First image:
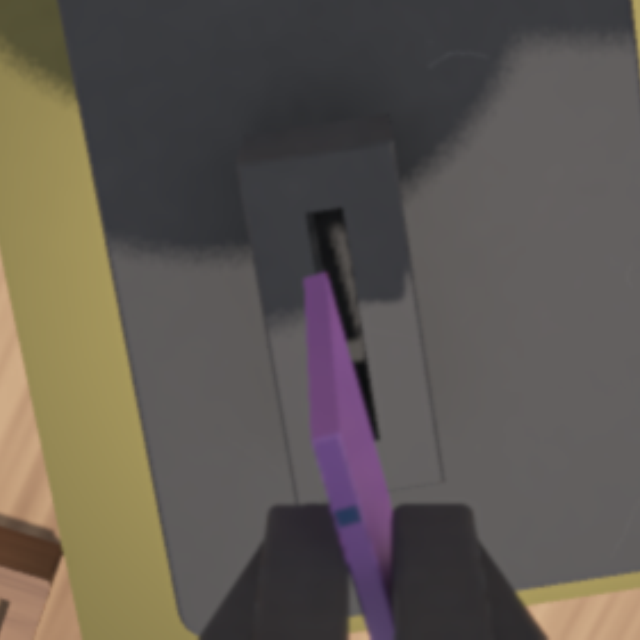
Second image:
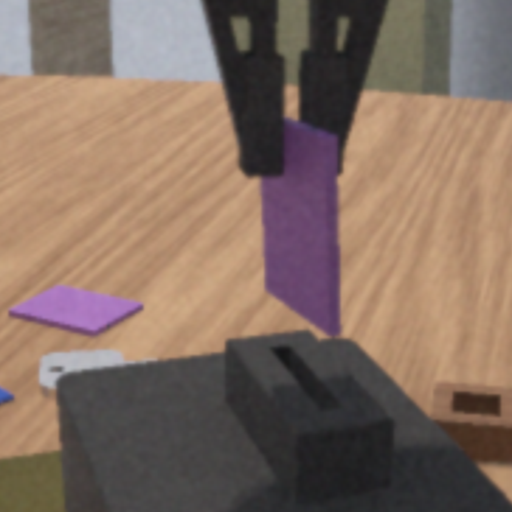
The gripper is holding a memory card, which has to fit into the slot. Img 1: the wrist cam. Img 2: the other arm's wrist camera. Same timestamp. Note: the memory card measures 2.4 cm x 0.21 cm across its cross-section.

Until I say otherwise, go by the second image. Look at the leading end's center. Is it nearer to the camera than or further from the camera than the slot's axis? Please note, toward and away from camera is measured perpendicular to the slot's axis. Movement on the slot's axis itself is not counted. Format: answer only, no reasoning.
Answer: further

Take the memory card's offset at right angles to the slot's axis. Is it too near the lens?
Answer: No

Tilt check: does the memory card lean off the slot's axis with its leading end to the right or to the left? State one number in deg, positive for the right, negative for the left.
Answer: 3

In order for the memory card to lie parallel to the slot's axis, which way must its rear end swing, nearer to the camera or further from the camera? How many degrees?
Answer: 1° nearer

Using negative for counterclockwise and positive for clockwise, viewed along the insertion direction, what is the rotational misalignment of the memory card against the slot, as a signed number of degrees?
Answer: -6°

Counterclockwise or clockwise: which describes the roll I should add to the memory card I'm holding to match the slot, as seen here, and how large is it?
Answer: Clockwise, 6°.

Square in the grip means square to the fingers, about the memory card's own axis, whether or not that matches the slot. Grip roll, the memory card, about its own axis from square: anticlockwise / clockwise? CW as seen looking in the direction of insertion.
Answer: anticlockwise
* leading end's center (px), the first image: (347, 388)
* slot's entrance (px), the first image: (343, 328)
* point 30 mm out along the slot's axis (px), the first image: (344, 467)
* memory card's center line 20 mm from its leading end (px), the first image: (359, 498)
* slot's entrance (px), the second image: (304, 375)
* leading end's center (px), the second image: (301, 312)
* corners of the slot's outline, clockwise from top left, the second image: (268, 347), (289, 344), (344, 407), (321, 410)
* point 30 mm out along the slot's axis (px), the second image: (307, 203)
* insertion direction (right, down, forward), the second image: [0.03, 0.90, 0.43]
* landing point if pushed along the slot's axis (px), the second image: (300, 371)
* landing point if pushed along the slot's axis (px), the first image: (346, 345)
